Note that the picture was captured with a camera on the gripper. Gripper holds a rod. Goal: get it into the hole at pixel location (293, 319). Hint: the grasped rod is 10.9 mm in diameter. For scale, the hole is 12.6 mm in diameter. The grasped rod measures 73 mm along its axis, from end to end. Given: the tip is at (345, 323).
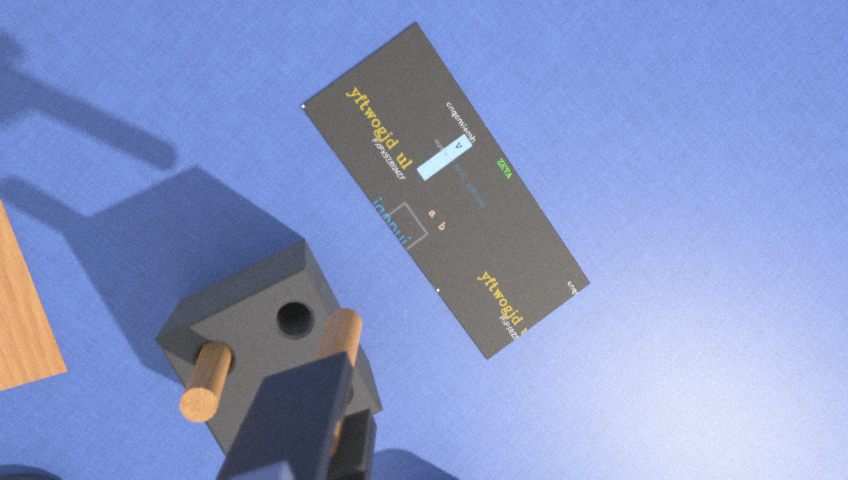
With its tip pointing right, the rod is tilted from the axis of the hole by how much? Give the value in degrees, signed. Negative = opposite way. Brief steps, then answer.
Tip at (345, 323)
20 mm back along its center line: (338, 348)
If it were straight, that would be at (349, 342)
The difference has a component of 11.3 px left
At about 3.42 px/mm, that's 11.3 / 3.42 = 3.3 mm
Its back end leans asin(3.3 / 20) = 9° that way, so its tip points right
So: 9

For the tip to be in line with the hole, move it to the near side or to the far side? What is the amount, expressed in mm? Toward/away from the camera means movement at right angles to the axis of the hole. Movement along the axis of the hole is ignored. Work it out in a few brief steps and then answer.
Tip at (345, 323), hole at (293, 319)
Gap along the axis ≈ 28.5 mm
Pushed straight in, it lands at (340, 301)
Its miss has a component of 13.2 px to the near side
Scale that way ≈ 2.7 px/mm
Offset = 13.2 / 2.7 = 4.9 mm
So: 4.9 mm to the far side

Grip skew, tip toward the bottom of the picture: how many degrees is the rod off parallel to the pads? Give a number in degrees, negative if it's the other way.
0

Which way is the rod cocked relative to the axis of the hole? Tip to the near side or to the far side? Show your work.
If it were straight, the rod would be seen about 17° from end-on
It's seen about 22° from end-on
Its back end leans 22 - 17 = 5° to the far side, so its tip points to the near side
So: Near side

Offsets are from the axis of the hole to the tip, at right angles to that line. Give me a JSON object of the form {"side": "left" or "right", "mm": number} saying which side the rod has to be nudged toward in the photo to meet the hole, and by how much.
{"side": "left", "mm": 17.0}

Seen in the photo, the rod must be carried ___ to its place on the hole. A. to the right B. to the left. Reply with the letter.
B
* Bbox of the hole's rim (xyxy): [276, 302, 311, 336]
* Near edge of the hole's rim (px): (292, 302)
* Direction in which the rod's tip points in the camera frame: [0.00, -0.26, 0.97]
